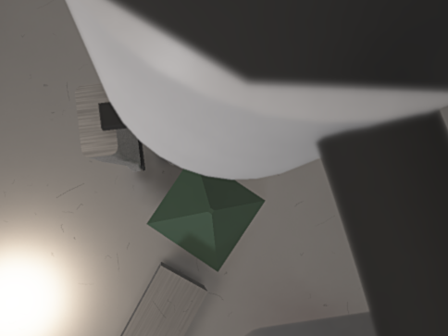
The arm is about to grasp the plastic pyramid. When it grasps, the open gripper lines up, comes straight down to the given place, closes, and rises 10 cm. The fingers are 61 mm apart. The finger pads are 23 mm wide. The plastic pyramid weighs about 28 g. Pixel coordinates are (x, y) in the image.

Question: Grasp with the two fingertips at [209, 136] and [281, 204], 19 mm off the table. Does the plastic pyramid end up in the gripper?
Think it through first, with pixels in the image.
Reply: Way in: clear.
Between the pads: nothing. They close 10 mm short of it.
Answer: No.
